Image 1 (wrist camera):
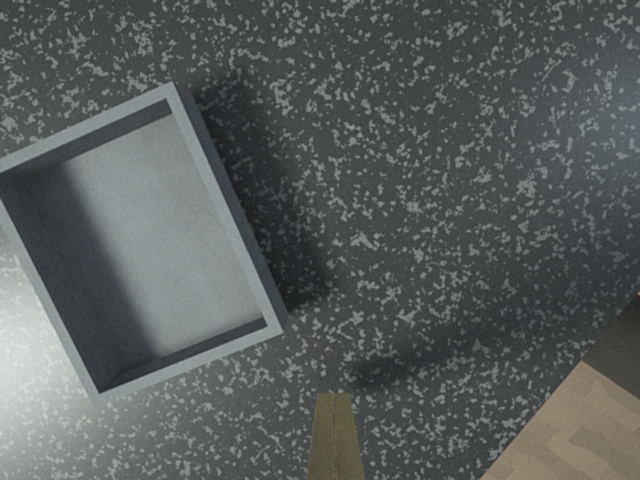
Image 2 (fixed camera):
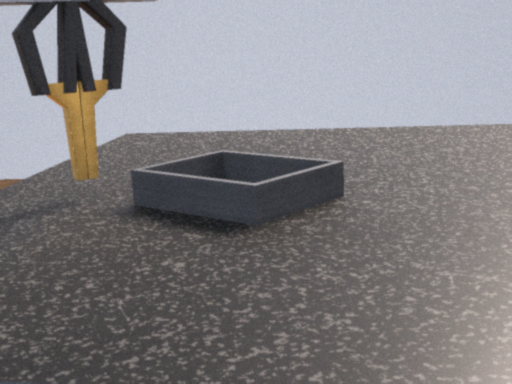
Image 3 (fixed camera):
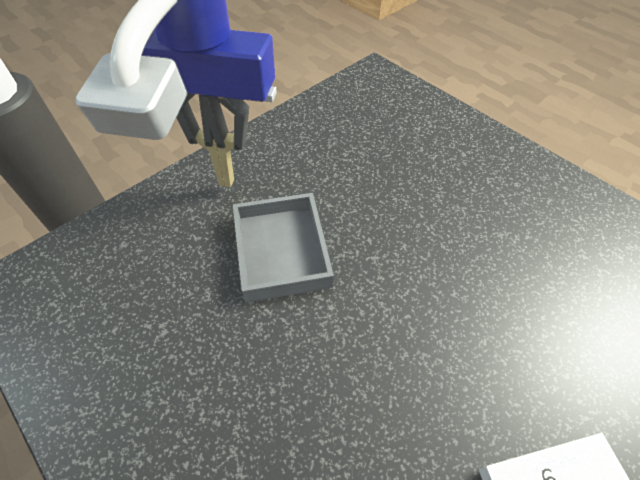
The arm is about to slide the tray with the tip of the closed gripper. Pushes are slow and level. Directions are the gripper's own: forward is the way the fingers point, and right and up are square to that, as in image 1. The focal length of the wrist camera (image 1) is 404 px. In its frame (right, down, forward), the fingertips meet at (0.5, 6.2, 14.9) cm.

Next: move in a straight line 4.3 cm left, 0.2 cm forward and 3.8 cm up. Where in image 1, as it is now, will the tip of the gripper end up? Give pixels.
(214, 309)

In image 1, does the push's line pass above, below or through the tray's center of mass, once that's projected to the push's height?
Through it

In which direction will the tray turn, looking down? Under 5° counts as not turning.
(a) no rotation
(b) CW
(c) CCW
a
